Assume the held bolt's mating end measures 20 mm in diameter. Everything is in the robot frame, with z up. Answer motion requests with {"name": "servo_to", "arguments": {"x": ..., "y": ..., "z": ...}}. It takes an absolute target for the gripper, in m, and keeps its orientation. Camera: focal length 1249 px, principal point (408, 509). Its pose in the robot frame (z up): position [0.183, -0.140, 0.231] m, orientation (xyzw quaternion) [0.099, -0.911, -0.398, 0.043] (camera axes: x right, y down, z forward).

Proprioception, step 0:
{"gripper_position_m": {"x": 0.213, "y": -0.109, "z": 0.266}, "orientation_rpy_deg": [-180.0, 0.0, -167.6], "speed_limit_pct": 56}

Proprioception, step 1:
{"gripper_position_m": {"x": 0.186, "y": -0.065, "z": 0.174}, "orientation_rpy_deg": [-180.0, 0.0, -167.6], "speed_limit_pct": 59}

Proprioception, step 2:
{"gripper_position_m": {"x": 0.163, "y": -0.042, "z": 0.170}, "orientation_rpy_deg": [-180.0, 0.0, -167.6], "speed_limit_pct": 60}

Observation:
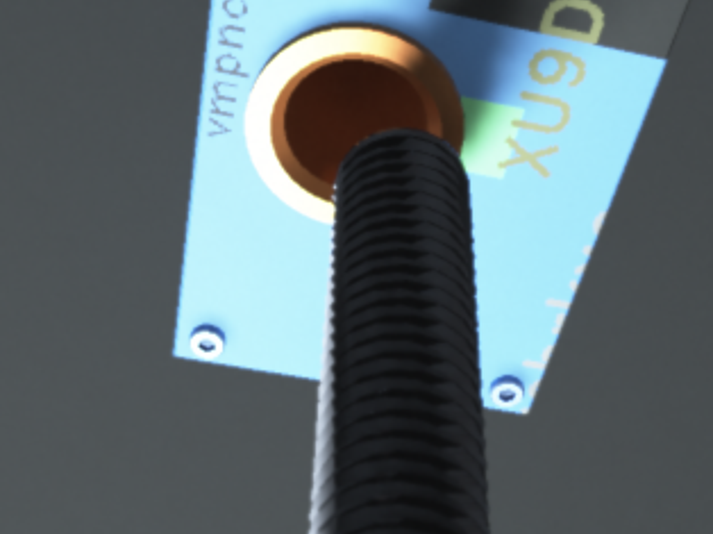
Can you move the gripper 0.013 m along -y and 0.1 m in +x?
{"name": "servo_to", "arguments": {"x": 0.263, "y": -0.055, "z": 0.170}}
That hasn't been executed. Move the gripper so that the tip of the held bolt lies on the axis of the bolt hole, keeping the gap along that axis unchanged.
{"name": "servo_to", "arguments": {"x": 0.171, "y": -0.045, "z": 0.170}}
